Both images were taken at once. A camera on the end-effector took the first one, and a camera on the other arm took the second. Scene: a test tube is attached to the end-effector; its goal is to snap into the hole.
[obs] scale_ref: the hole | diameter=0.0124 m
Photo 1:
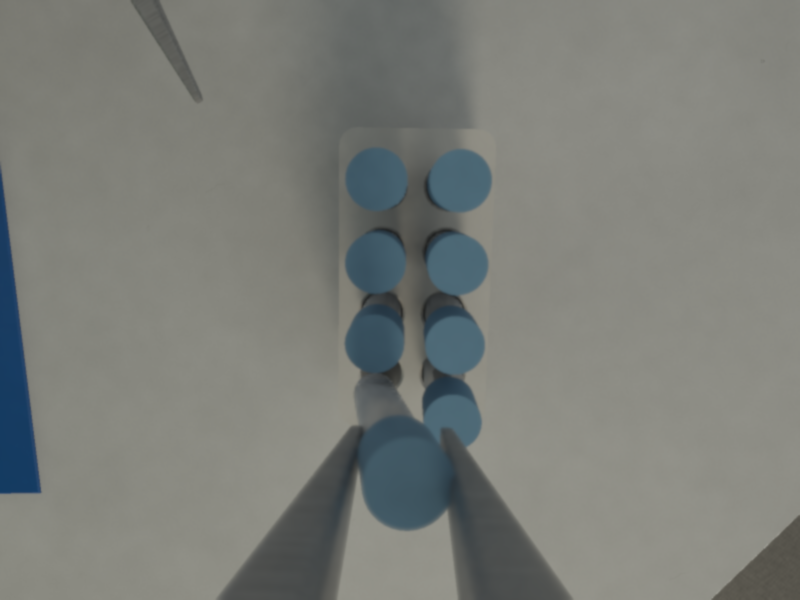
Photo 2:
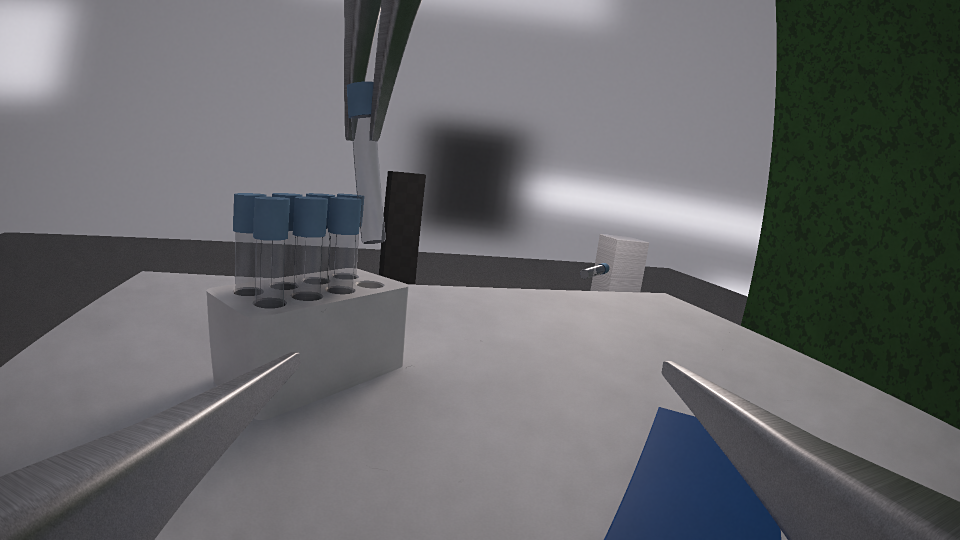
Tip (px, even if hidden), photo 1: [374, 393]
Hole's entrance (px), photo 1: [380, 372]
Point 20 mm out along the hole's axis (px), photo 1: [377, 394]
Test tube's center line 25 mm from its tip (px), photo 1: [382, 414]
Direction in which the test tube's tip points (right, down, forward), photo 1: [-0.11, -0.02, 0.99]
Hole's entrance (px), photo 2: [370, 284]
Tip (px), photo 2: [373, 241]
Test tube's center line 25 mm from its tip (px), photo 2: [368, 186]
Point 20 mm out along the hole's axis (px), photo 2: [372, 241]
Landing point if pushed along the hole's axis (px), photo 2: [371, 284]
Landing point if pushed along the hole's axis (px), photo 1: [378, 372]

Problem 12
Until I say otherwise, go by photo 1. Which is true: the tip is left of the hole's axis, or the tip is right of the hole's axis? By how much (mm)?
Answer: 0.8 mm left

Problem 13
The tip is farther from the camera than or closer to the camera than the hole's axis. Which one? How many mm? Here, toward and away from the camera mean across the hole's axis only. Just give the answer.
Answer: 0.0 mm

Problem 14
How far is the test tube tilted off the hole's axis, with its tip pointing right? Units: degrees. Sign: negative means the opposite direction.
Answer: -6

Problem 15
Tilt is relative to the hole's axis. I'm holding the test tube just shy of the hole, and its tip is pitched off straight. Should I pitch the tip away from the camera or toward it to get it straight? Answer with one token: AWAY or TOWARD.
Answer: TOWARD

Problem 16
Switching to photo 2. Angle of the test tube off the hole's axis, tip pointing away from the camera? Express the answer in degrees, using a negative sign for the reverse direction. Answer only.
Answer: 1

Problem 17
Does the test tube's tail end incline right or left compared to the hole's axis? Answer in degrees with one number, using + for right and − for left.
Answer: -10

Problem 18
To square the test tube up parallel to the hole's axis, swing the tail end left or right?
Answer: Right
